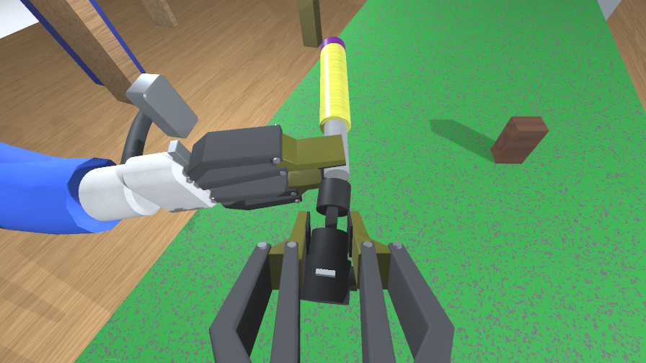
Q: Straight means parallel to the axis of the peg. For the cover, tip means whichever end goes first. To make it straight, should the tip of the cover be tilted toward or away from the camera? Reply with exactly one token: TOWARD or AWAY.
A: AWAY
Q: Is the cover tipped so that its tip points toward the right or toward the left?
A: Its tip points toward the right.
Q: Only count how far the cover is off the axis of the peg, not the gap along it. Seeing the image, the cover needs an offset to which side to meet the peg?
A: The right
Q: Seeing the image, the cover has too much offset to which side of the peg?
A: The left
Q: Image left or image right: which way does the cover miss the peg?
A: Image left
